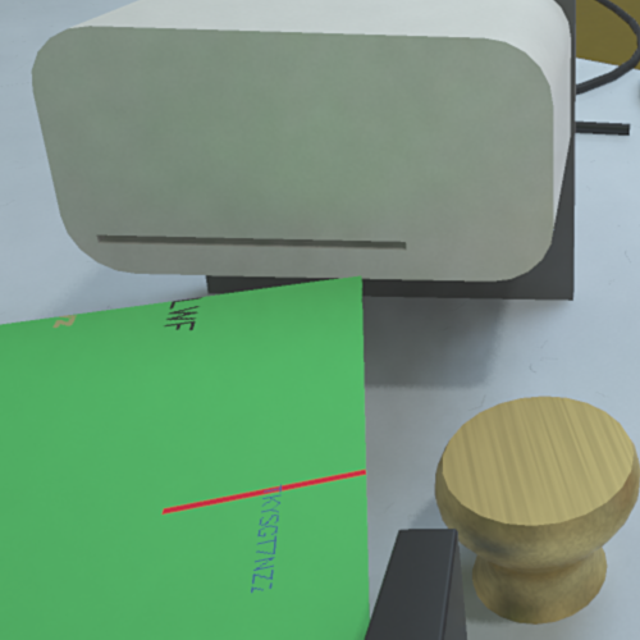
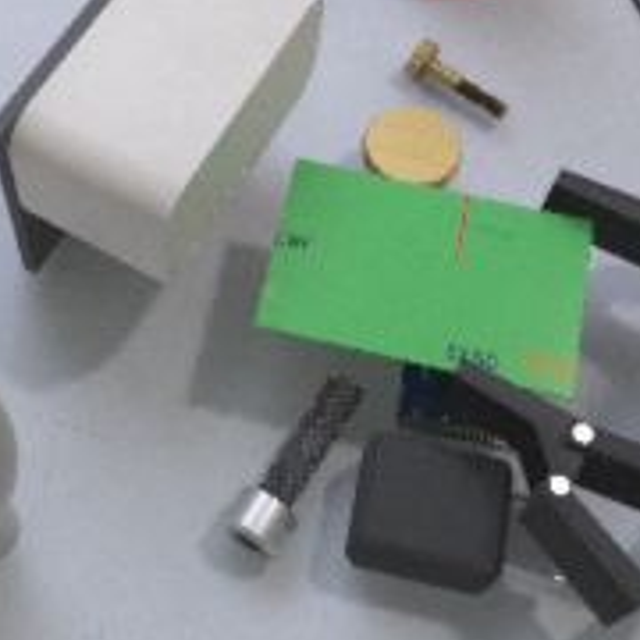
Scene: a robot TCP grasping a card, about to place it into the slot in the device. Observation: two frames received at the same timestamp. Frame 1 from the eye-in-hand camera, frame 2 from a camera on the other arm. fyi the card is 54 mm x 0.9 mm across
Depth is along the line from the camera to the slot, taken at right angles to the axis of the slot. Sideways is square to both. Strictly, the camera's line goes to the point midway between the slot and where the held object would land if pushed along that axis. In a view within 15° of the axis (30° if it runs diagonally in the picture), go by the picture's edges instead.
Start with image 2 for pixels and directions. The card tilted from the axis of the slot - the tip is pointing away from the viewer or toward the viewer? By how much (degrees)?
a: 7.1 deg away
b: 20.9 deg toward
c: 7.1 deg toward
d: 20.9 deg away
c

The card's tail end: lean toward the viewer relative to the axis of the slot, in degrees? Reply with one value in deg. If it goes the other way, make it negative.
-7.1

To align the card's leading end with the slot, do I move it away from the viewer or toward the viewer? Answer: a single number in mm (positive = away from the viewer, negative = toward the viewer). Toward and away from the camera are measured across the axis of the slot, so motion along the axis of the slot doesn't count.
0

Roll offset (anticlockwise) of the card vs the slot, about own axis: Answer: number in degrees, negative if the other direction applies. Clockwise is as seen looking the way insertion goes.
1.6

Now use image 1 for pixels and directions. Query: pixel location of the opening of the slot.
x=252, y=242

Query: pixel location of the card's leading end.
x=186, y=301

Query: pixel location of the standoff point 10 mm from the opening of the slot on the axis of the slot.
x=229, y=269

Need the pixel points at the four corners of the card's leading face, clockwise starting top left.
x=2, y=323, x=352, y=276, x=353, y=280, x=3, y=328

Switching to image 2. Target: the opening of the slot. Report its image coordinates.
x=226, y=197

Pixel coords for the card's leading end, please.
x=275, y=238

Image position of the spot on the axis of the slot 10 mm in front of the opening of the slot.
x=256, y=213

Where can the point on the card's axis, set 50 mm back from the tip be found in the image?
x=452, y=278

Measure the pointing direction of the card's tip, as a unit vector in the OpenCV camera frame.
[-0.97, -0.22, 0.11]

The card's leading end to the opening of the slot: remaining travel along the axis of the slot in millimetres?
18 mm

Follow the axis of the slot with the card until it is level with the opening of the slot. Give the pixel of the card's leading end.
x=219, y=209

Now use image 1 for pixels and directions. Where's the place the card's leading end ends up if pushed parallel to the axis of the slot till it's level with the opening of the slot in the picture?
x=233, y=248

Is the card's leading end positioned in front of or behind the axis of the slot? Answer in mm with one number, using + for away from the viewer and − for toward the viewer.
3

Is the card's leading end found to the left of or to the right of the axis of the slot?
left

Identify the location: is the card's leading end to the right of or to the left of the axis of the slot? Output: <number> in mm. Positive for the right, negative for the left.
-2
